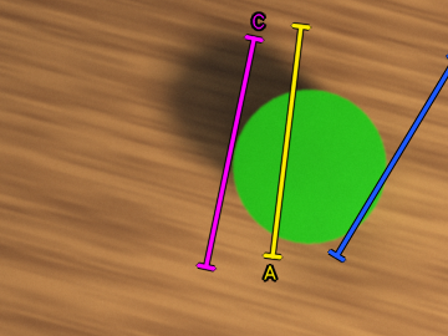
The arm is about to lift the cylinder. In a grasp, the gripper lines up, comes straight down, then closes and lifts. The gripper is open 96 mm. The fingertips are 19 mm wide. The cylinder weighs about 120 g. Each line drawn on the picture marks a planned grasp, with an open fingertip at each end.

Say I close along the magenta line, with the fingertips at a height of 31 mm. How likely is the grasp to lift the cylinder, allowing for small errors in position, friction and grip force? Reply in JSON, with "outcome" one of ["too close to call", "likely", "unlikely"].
{"outcome": "unlikely"}
